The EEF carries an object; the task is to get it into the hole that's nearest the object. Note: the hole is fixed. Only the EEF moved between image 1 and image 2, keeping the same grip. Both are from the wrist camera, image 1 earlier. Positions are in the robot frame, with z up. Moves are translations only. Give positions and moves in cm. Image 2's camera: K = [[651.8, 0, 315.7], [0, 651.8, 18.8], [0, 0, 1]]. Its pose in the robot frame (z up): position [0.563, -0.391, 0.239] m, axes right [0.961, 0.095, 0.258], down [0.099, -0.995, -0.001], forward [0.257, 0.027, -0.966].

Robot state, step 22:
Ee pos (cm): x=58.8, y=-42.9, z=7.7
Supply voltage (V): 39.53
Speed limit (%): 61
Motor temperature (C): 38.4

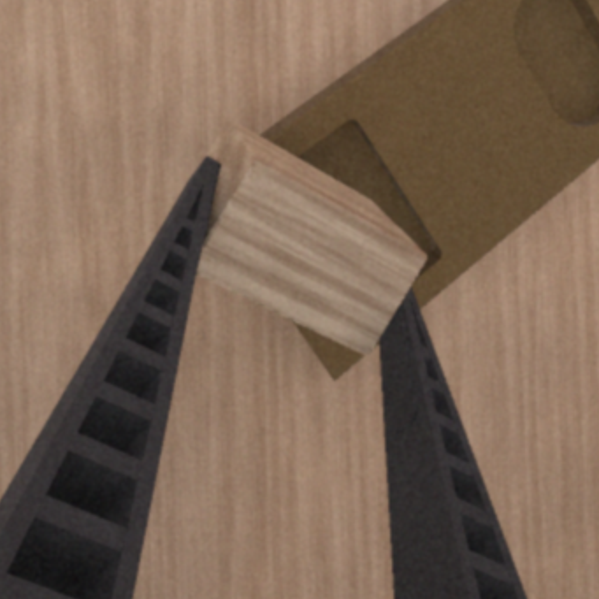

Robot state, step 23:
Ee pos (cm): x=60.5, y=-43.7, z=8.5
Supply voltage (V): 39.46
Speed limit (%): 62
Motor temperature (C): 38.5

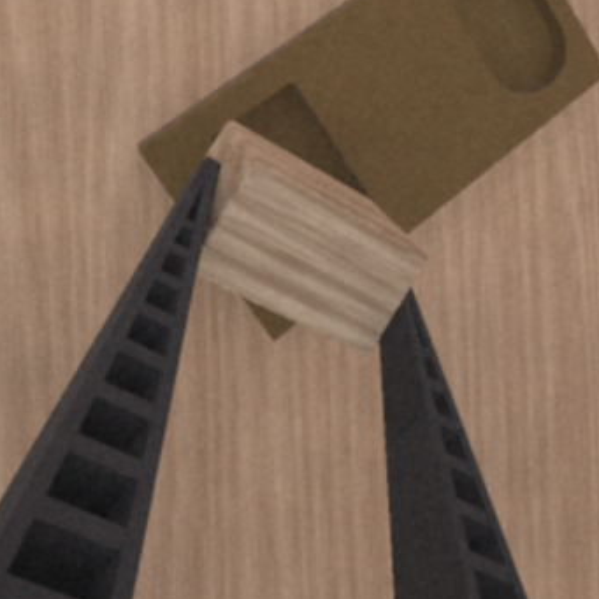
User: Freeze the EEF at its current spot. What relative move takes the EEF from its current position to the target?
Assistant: x=0.0, y=0.0, z=0.0
